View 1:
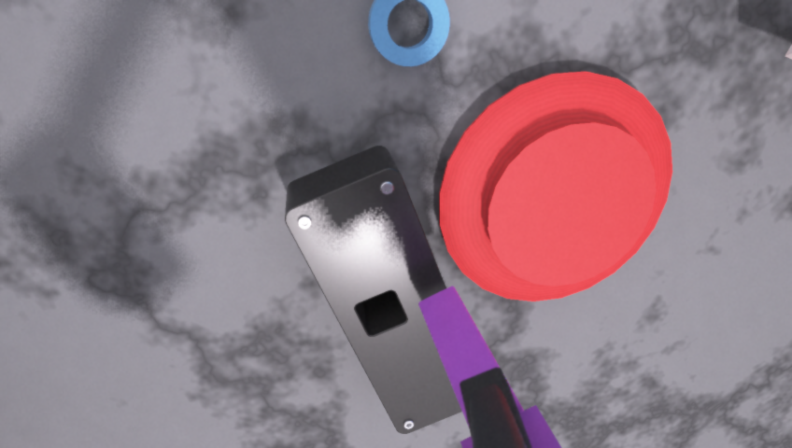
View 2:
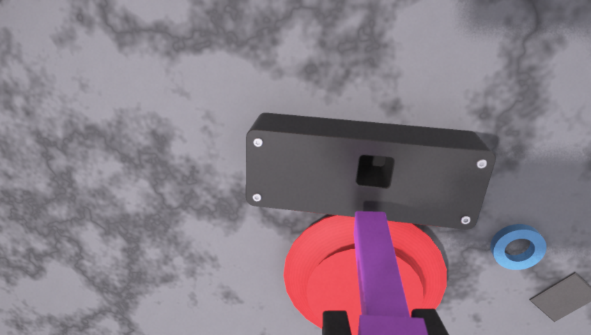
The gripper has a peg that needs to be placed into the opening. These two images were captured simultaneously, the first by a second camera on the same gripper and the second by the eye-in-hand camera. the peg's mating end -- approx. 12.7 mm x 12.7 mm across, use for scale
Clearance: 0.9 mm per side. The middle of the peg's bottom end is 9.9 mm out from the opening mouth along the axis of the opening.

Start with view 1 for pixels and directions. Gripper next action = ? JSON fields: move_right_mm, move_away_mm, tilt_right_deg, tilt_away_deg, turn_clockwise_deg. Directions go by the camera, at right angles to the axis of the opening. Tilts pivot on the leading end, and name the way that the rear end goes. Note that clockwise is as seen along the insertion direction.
{"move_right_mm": -19.8, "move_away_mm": 1.4, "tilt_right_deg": -1, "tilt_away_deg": 2, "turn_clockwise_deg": 4}

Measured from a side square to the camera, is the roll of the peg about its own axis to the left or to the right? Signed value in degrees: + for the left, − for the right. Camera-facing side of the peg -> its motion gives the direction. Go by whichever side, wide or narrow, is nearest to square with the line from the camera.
1
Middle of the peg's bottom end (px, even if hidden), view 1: (442, 308)
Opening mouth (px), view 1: (381, 314)
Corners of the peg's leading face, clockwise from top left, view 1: (419, 302), (452, 286), (465, 313), (433, 329)
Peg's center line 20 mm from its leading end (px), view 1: (460, 343)
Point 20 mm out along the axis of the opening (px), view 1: (390, 350)
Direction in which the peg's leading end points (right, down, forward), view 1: [-0.16, -0.38, 0.91]
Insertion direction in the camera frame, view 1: [-0.15, -0.42, 0.90]
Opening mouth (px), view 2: (374, 172)
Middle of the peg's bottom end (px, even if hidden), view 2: (369, 223)
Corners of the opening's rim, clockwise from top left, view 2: (360, 154), (394, 158), (389, 188), (355, 185)
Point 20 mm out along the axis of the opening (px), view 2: (378, 194)
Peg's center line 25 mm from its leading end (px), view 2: (375, 261)
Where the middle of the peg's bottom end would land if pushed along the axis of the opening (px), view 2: (368, 211)
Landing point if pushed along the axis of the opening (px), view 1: (435, 292)
